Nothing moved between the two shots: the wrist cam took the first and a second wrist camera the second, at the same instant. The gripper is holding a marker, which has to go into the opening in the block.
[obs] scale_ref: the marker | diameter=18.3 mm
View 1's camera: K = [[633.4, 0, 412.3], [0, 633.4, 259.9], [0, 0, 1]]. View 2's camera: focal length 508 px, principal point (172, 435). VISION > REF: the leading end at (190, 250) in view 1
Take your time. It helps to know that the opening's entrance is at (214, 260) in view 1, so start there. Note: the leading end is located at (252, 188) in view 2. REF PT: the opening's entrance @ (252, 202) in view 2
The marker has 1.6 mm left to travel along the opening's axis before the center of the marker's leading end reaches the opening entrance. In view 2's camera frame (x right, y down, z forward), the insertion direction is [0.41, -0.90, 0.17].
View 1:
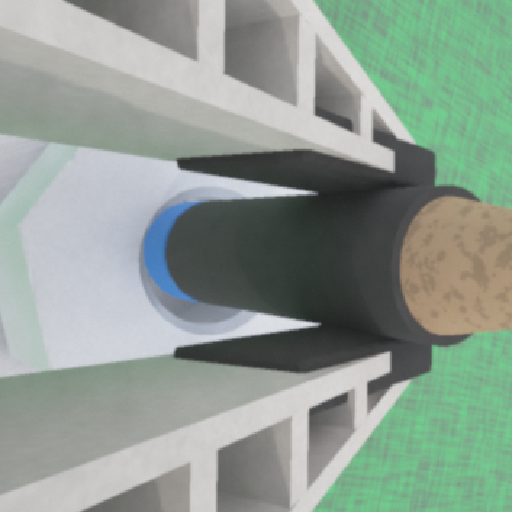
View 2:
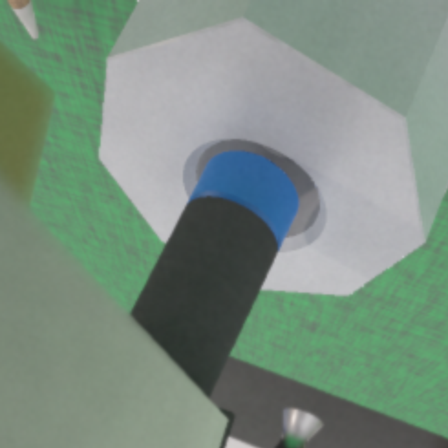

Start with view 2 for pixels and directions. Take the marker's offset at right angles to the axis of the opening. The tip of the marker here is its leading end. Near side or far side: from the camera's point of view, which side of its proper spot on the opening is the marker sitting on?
Near side

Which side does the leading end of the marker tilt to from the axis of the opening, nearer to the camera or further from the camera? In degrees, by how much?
0 deg

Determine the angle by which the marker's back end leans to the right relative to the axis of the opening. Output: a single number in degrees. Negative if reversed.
-1

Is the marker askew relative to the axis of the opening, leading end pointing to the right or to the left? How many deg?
Right, 1 deg
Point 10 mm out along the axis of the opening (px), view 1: (240, 261)
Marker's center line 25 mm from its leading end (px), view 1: (260, 254)
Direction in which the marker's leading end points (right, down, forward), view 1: [-0.70, -0.04, 0.72]
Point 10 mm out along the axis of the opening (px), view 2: (232, 245)
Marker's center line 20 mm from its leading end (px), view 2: (206, 281)
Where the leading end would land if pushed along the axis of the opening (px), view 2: (255, 180)
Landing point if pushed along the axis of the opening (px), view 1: (187, 250)

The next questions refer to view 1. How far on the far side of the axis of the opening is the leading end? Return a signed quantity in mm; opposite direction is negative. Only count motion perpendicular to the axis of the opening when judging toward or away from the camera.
-5.6

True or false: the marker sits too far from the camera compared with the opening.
False

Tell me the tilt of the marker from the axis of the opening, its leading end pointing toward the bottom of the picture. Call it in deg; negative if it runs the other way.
-1

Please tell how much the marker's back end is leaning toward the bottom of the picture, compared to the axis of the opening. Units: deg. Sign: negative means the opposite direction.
1
